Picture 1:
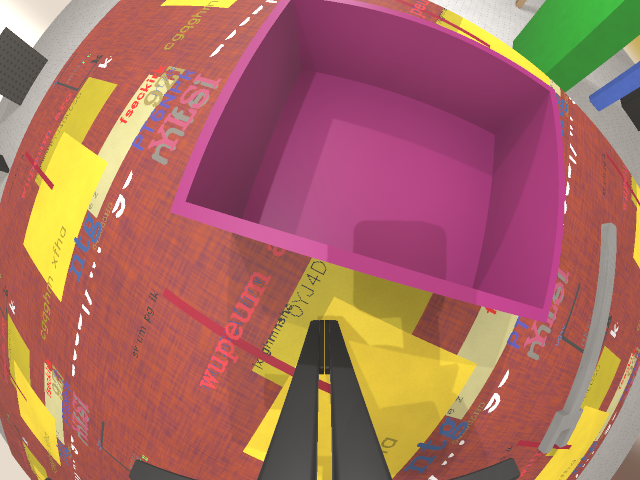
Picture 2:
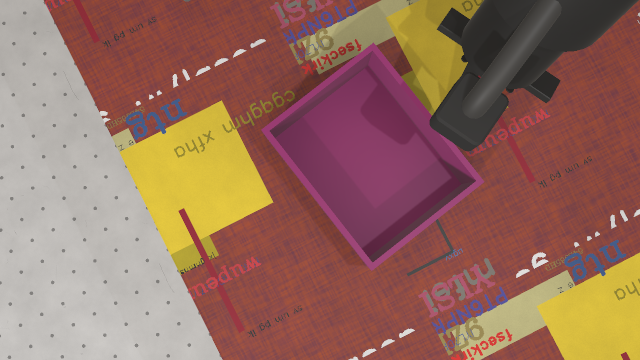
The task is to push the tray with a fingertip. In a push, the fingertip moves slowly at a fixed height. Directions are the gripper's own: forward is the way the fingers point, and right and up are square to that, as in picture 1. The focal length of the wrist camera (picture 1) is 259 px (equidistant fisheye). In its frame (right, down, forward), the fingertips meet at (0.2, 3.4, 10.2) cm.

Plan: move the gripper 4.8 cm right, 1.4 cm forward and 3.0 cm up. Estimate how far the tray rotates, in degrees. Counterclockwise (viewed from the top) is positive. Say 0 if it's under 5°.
19

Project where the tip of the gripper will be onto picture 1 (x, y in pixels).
(435, 240)

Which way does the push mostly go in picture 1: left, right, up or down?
right

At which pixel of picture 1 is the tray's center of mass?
(397, 154)

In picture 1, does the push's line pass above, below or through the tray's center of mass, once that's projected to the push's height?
Below it
